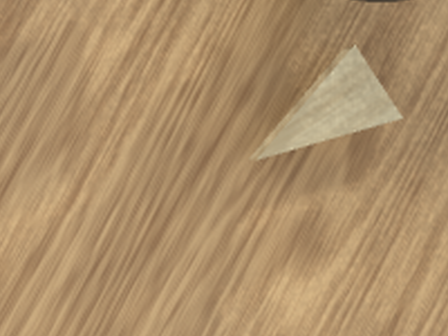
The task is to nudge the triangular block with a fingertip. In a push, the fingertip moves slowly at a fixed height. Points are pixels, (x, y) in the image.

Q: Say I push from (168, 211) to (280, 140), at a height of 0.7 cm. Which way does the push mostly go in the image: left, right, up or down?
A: right

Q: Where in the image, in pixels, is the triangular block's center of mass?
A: (331, 108)

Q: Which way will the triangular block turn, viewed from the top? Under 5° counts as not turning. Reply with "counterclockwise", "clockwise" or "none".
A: none
